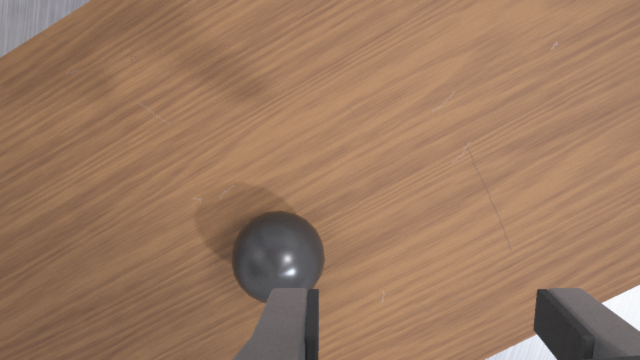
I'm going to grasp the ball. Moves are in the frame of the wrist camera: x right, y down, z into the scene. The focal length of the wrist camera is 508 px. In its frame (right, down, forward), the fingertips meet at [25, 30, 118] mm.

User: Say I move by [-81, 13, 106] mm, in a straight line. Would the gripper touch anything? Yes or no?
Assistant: Yes

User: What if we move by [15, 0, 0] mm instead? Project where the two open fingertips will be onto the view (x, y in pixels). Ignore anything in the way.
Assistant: [382, 308] and [598, 309]

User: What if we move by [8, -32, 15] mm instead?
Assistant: [349, 173] and [540, 172]

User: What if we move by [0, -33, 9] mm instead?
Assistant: [319, 168] and [519, 168]

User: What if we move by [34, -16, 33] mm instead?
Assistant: [433, 226] and [602, 226]
